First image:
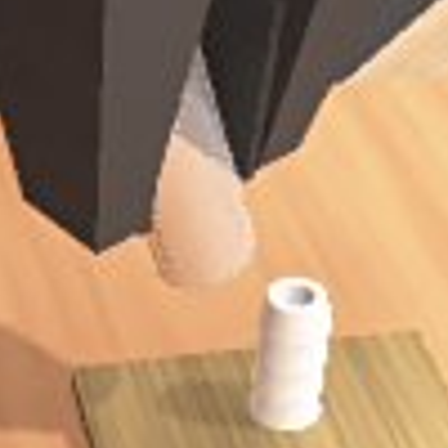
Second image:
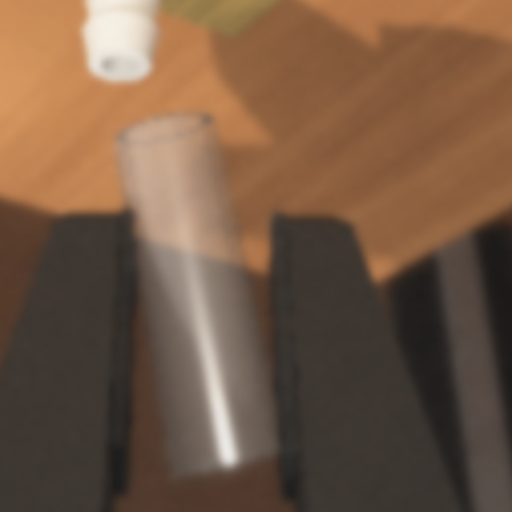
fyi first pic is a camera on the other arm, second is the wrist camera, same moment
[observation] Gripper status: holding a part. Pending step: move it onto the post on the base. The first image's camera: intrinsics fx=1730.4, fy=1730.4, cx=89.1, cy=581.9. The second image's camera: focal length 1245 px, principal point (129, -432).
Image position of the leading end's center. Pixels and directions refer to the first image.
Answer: (207, 259)

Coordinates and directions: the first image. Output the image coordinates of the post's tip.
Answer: (297, 295)

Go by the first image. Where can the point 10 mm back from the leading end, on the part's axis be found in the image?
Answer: (181, 176)

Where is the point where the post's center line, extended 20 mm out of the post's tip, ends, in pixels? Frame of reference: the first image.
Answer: (318, 119)

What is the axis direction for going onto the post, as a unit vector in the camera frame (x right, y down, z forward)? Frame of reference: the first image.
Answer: [-0.01, 0.70, 0.71]

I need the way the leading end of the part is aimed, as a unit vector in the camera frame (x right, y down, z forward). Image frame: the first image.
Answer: [0.30, 0.68, 0.67]

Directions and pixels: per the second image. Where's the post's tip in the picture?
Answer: (119, 65)

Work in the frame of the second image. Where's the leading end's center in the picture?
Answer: (164, 128)

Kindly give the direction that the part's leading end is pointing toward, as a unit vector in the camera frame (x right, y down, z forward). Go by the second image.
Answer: [-0.19, -0.77, 0.61]

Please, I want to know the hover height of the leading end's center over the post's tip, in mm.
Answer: 1.7 mm

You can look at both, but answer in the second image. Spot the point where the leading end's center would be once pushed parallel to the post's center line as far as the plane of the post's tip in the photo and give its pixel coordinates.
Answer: (164, 112)

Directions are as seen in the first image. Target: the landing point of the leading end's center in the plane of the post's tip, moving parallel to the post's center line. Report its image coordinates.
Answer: (206, 272)

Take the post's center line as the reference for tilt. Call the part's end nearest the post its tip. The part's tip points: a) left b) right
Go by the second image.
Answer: a

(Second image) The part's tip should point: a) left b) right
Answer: b

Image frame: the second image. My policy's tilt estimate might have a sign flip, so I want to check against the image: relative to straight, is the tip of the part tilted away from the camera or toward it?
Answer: The tip is tilted toward the camera.

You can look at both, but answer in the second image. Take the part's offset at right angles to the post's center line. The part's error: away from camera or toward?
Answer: Away from the camera.

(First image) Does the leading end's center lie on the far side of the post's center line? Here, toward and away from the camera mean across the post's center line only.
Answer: yes

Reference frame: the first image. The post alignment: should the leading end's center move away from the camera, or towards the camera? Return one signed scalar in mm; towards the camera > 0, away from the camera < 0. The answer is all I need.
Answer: 2.6
